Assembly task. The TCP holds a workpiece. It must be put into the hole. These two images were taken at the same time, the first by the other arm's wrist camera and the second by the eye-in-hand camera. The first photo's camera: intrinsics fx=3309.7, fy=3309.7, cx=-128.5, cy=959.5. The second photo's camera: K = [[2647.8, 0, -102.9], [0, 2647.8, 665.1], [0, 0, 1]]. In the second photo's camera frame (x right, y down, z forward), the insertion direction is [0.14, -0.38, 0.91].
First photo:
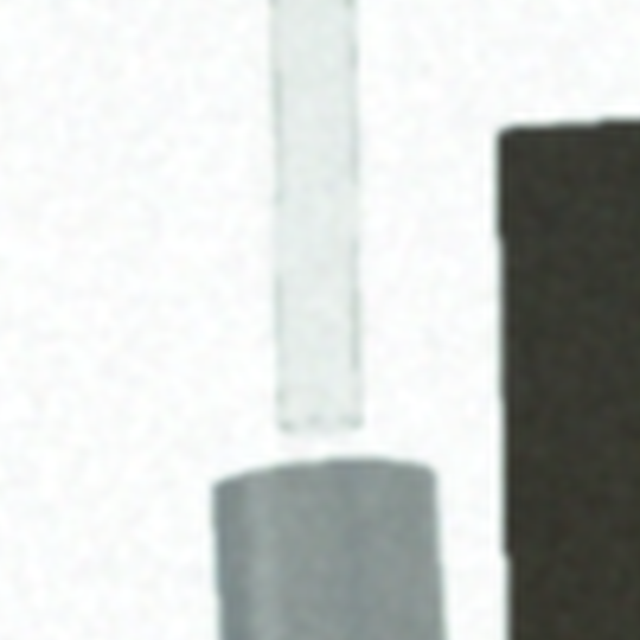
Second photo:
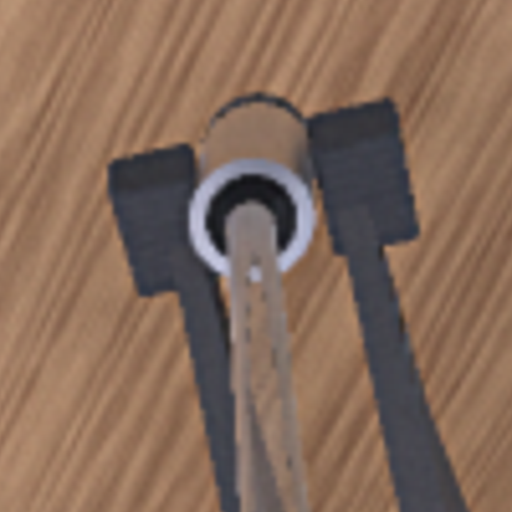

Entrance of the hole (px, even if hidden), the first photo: [323, 481]
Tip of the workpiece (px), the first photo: [320, 428]
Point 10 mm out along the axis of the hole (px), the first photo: [314, 305]
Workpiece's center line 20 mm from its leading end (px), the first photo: [314, 75]
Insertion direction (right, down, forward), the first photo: [0.04, 1.00, -0.08]
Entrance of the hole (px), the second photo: [251, 220]
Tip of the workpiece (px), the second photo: [250, 226]
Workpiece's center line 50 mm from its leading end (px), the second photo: [262, 368]
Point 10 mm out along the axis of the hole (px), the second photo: [249, 242]
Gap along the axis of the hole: 3.0 mm
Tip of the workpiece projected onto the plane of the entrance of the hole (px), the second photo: [251, 220]
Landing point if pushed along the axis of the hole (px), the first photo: [323, 481]
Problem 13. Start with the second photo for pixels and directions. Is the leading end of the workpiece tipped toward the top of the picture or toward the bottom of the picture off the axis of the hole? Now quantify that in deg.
Up, 0.9°
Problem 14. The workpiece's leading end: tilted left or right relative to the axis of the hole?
Left
